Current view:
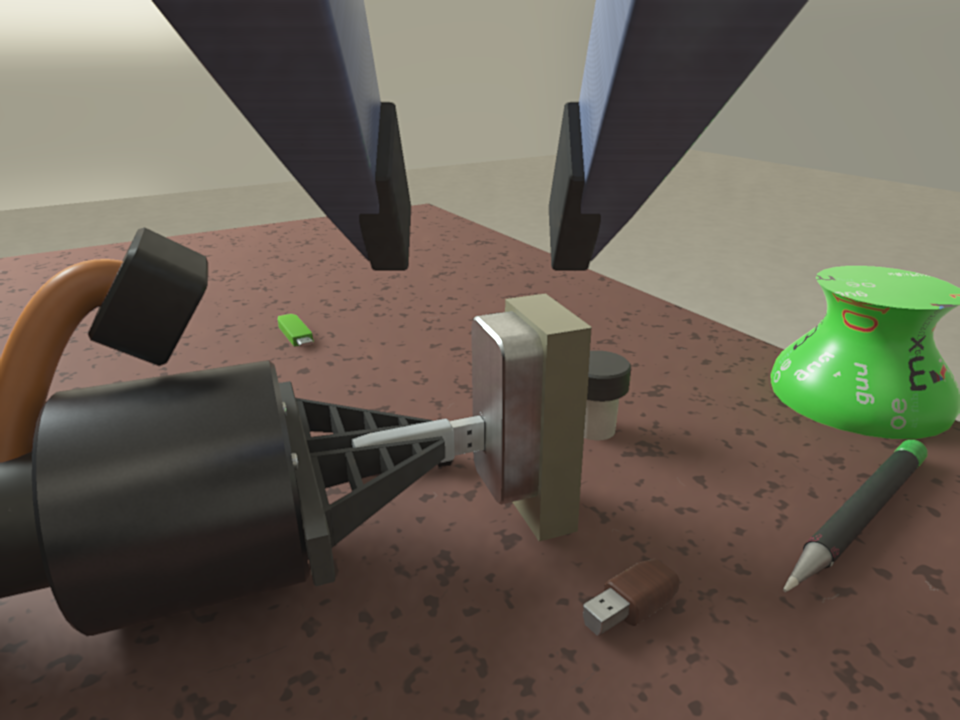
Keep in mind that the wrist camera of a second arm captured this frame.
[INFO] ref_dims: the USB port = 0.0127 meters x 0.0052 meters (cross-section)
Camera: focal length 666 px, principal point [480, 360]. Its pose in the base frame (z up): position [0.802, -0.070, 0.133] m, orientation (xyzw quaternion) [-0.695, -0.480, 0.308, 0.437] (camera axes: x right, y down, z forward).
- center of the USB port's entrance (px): [483, 433]
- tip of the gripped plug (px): [482, 432]
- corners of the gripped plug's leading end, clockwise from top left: [480, 415], [484, 421], [484, 449], [480, 443]
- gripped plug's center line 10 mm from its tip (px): [456, 438]
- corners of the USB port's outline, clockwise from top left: [480, 414], [485, 421], [485, 452], [480, 444]
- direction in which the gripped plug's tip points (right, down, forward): [0.94, -0.16, 0.32]
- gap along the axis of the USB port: 0.2 mm
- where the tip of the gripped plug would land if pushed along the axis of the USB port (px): [482, 432]
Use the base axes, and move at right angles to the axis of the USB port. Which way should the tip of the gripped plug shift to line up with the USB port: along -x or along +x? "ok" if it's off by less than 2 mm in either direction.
ok
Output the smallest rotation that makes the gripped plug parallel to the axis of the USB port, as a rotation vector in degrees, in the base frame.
[0, 0, 0]
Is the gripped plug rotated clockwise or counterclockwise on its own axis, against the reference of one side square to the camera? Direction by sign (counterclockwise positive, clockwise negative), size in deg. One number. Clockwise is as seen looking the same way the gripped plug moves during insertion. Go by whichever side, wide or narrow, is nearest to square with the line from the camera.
-33
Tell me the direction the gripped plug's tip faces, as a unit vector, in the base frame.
[0.00, 1.00, 0.00]
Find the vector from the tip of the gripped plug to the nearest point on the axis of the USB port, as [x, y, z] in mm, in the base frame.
[0.2, 0.0, -0.3]
